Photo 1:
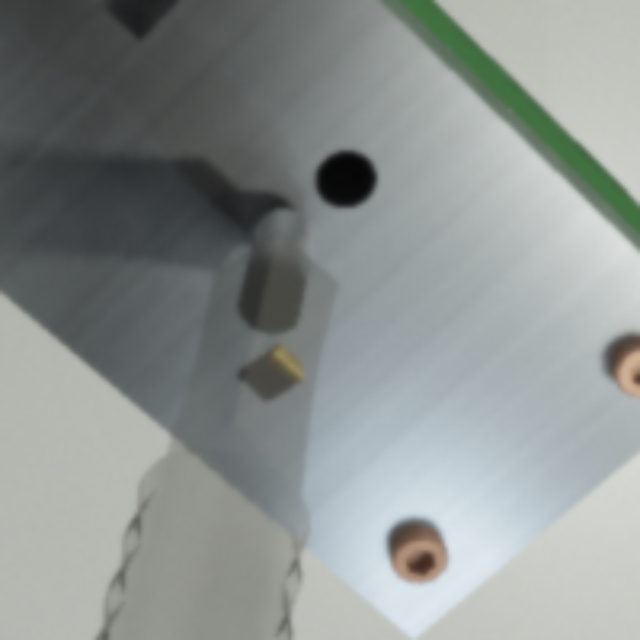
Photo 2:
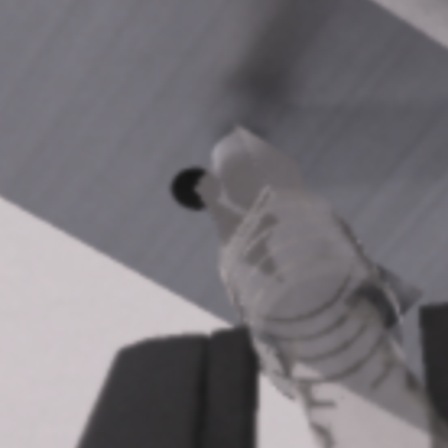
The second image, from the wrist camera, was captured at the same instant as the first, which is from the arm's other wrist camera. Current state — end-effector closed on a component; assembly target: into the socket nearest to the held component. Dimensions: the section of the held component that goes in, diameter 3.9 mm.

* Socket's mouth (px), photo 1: (345, 179)
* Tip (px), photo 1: (286, 232)
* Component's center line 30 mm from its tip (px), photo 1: (200, 611)
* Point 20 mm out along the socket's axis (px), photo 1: (400, 325)
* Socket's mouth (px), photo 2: (196, 189)
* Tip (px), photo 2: (236, 156)
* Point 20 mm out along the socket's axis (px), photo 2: (177, 336)
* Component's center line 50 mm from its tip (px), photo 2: (372, 423)
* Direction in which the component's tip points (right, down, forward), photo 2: [-0.14, -0.30, 0.94]
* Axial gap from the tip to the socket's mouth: 1 mm
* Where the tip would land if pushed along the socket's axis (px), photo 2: (236, 149)
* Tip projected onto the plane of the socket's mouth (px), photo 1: (284, 224)

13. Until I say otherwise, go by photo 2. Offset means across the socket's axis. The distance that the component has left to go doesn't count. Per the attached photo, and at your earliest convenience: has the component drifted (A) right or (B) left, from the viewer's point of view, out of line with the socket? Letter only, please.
A

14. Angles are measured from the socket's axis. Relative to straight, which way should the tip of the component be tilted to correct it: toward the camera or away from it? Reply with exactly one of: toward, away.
toward

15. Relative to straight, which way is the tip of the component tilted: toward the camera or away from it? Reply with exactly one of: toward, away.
away

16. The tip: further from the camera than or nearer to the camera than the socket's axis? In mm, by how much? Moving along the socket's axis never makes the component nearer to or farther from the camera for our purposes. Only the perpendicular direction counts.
Nearer, 4 mm

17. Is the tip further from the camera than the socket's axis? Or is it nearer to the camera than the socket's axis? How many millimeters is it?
Nearer, 4 mm

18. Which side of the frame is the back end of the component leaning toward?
Right

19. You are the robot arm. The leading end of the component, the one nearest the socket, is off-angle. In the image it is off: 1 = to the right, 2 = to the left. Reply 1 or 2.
2

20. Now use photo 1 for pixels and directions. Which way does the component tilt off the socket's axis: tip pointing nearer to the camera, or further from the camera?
Nearer

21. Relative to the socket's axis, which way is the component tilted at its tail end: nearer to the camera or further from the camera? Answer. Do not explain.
Further

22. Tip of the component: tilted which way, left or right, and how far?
16° to the right

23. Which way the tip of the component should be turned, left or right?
It should be turned to the left.
